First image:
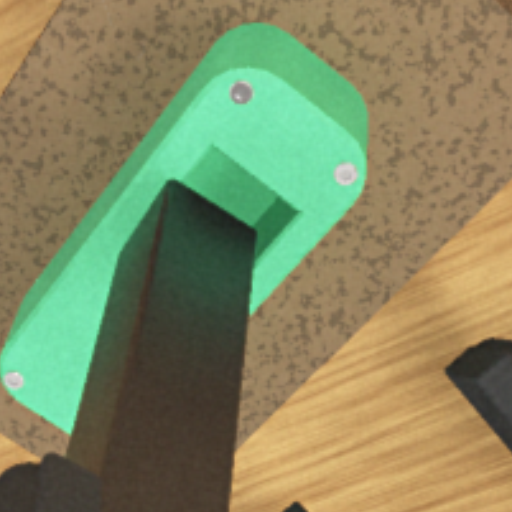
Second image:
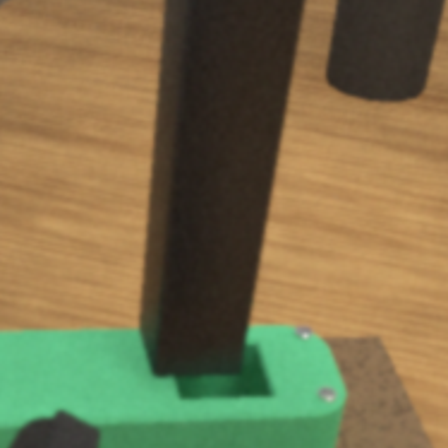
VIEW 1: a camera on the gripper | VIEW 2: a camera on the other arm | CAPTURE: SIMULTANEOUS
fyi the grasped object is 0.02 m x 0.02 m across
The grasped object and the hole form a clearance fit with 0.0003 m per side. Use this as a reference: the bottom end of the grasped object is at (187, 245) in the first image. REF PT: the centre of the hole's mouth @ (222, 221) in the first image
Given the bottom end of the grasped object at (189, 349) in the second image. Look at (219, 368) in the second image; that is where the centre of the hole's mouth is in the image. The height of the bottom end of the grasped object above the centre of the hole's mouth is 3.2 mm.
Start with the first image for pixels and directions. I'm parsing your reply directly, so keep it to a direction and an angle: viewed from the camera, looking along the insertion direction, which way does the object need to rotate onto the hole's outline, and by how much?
clockwise 4.1°

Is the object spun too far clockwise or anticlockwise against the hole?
anticlockwise

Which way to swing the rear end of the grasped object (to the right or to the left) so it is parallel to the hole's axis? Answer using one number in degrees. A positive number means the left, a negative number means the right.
1.4

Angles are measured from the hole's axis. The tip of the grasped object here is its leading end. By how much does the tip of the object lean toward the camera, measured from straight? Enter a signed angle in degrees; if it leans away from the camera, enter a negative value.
-2.1°

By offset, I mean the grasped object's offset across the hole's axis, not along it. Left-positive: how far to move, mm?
-6 mm

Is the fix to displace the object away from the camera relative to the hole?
No
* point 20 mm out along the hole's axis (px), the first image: (211, 275)
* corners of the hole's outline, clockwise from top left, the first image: (211, 148), (299, 214), (232, 289), (147, 228)
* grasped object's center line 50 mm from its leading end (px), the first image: (160, 388)
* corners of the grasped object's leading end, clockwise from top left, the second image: (137, 325), (222, 323), (243, 374), (152, 378)
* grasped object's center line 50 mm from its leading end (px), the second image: (217, 121)
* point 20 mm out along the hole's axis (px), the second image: (227, 288)
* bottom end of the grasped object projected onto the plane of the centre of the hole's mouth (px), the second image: (188, 361)
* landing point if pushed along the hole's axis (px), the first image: (189, 237)

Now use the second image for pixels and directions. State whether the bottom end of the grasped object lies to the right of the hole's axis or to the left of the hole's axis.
left

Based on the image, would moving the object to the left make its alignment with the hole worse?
Yes
